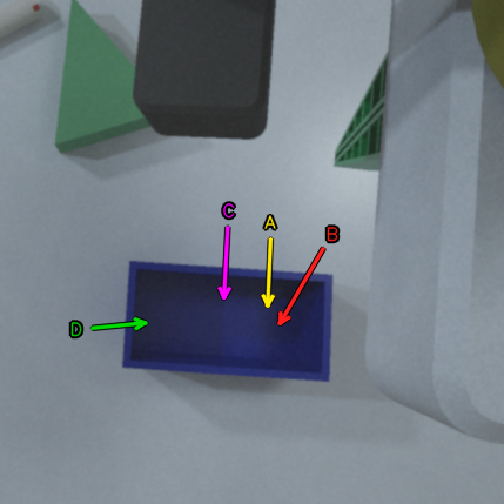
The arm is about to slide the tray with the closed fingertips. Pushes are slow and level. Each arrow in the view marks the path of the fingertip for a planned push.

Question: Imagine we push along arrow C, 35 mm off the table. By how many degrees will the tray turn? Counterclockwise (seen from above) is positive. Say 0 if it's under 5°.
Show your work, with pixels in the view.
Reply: The push goes from (227, 227) to (224, 297).
In the view, it goes mostly down.
The center of mass is at (220, 317).
The push's line passes through the center of mass.
Pushing down, through the center of mass, slides it with almost no turn.
Answer: 0
